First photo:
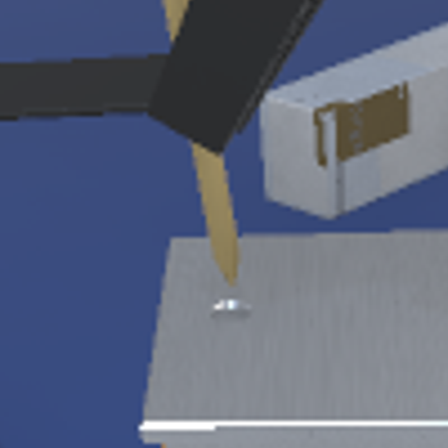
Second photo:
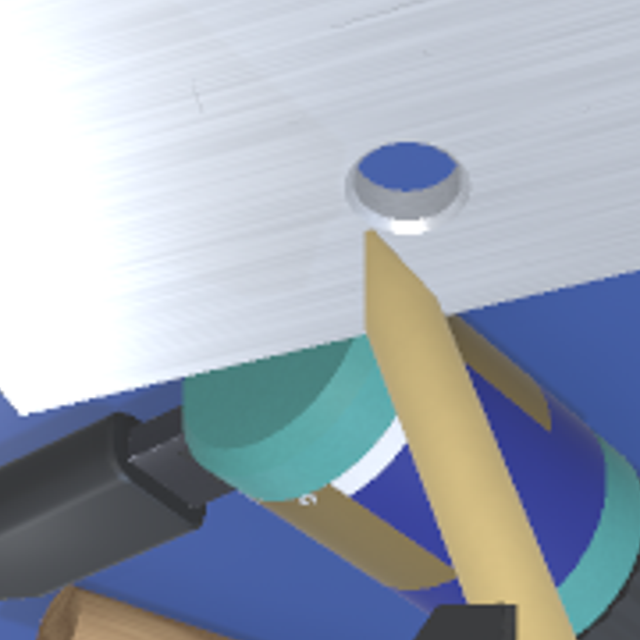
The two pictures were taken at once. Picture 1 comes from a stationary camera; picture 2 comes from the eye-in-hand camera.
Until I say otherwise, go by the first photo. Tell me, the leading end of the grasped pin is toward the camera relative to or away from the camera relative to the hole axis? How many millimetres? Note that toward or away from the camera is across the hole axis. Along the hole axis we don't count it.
away, 2.3 mm
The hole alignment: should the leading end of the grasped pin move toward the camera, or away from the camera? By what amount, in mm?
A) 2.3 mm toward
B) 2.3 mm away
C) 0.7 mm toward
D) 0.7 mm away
A
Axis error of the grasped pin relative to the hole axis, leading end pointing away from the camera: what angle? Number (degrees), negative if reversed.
14
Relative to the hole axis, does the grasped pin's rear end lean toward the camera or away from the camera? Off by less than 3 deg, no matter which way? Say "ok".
toward
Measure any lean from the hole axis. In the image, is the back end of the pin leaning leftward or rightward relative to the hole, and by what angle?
Leftward, 5°
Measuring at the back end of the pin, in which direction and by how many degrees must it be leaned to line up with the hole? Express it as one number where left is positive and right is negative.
-5°
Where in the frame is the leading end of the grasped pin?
(232, 286)
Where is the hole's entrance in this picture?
(230, 311)
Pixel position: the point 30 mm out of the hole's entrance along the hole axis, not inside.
(218, 149)
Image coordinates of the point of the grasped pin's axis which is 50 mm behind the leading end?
(187, 46)
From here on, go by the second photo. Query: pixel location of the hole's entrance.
(407, 188)
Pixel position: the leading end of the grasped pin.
(369, 233)
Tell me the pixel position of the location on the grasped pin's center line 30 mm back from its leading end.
(523, 626)
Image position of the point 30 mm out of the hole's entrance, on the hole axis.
(420, 589)
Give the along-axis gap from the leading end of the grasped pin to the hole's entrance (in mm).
3.6 mm
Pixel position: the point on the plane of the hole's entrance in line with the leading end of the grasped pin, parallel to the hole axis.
(369, 191)
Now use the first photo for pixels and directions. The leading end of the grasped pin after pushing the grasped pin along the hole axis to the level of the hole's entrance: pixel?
(234, 305)
